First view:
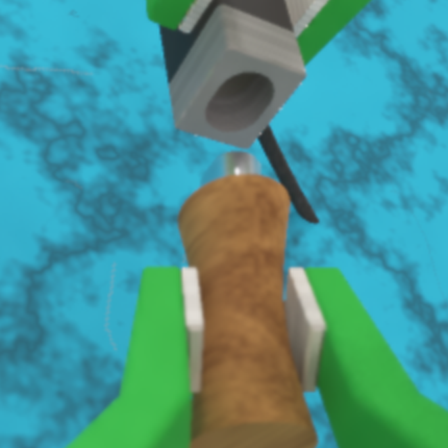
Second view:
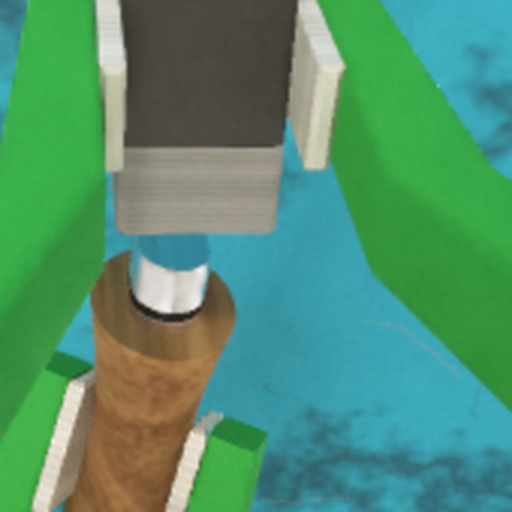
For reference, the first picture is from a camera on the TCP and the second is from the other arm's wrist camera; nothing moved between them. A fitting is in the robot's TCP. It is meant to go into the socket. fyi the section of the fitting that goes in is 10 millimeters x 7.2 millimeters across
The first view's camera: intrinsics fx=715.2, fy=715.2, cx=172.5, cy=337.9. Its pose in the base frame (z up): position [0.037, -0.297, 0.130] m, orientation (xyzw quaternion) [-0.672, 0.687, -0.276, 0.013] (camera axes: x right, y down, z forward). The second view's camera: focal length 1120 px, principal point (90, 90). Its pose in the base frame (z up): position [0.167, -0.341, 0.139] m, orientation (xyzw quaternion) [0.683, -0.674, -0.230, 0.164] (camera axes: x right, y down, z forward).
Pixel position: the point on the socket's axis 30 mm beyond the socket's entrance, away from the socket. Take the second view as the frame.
(171, 439)
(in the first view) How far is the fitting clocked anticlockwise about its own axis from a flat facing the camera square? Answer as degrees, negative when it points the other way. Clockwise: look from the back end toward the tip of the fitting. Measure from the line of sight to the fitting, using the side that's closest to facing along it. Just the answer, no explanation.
-34.0
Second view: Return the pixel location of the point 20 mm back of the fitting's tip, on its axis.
(146, 393)
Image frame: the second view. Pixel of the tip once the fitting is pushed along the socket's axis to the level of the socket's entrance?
(177, 157)
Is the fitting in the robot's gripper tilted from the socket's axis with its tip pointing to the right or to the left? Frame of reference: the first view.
right
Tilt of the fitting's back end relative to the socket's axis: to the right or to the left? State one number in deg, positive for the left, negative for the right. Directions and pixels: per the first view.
5.5
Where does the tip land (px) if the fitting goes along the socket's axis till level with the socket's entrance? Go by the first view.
(220, 126)
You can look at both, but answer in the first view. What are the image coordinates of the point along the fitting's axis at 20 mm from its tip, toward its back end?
(238, 292)
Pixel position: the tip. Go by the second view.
(173, 239)
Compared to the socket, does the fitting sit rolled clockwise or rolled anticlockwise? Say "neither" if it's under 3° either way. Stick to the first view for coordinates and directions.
neither
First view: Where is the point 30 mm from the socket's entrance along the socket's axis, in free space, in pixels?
(278, 278)
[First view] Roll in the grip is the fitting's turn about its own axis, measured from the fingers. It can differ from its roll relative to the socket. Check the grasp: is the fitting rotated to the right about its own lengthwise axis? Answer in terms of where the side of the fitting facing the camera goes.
yes
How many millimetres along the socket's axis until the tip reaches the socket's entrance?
9.2 mm
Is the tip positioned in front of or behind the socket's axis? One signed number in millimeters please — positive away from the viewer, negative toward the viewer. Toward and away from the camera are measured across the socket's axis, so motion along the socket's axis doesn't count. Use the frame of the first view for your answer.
3.5
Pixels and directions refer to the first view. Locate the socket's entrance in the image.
(239, 103)
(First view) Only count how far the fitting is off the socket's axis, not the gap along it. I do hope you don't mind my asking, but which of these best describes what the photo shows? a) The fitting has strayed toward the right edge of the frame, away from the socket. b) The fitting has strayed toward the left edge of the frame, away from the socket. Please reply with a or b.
b
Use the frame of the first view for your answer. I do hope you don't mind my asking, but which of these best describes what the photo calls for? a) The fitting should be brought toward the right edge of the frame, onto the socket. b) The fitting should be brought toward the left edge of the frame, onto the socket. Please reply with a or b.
a
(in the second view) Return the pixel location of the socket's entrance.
(186, 184)
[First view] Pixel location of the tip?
(229, 173)
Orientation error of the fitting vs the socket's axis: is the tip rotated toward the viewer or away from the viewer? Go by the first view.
away
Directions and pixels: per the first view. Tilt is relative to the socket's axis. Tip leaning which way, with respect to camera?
Away from the camera.
